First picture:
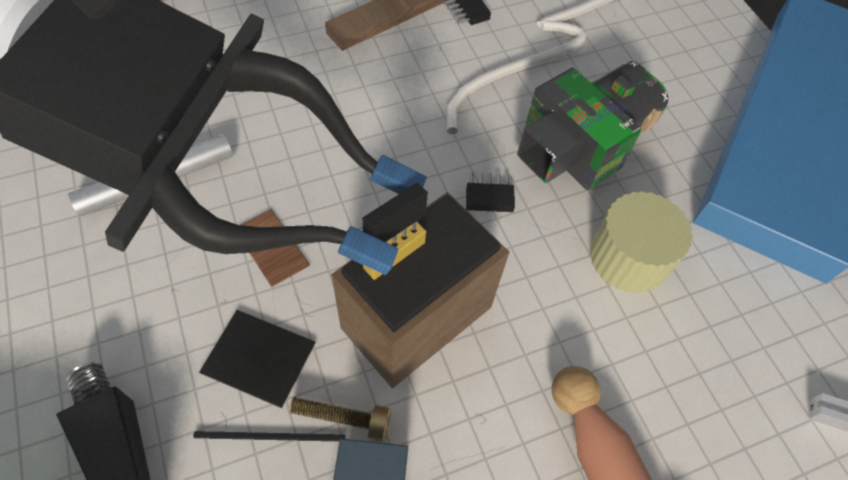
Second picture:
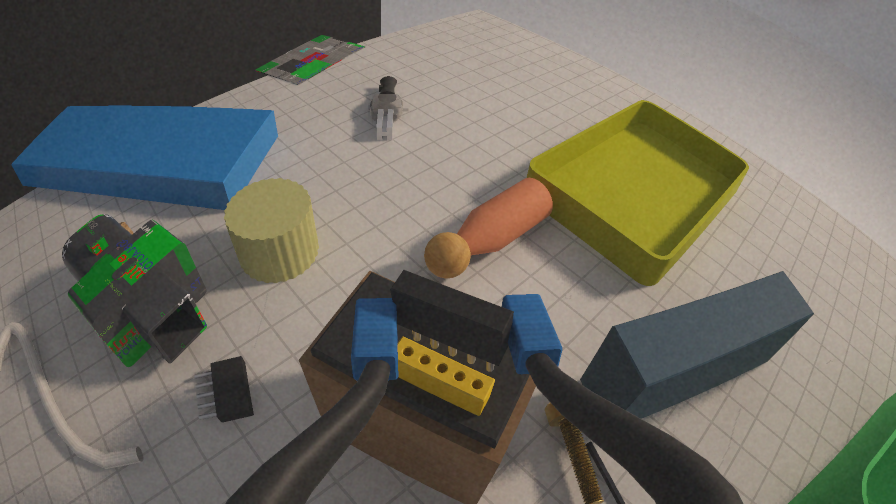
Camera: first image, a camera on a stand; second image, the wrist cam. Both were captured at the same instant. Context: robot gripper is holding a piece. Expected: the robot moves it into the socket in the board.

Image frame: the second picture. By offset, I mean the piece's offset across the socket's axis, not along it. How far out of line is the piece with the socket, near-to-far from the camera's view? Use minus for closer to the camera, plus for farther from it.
+1.2 mm
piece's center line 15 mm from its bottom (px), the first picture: [395, 218]
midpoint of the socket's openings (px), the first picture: [394, 243]
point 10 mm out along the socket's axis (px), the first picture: [394, 230]
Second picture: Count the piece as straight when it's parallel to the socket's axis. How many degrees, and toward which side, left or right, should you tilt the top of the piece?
5.2 degrees, right
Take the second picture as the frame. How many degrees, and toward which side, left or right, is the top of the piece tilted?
5.2 degrees, left
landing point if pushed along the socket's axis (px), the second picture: [451, 365]
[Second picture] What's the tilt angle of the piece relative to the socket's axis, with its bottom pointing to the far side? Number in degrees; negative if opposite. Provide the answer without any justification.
2.1
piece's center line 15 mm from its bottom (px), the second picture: [451, 321]
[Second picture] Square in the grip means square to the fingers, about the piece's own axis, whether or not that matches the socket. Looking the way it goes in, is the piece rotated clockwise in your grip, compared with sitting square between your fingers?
Yes
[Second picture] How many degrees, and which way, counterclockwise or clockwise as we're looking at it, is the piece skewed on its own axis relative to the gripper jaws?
30.8 degrees clockwise
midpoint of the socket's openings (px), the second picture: [441, 367]
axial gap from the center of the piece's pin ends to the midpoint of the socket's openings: 6.4 mm
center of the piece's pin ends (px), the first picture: [394, 241]
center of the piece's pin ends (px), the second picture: [452, 352]
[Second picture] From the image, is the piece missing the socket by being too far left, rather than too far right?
No
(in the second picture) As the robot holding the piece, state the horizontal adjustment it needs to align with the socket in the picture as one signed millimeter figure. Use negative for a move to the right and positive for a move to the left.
+2.3 mm
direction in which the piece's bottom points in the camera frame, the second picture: [0.03, 0.65, 0.76]
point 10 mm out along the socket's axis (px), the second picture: [444, 348]
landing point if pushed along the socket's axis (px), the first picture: [394, 249]
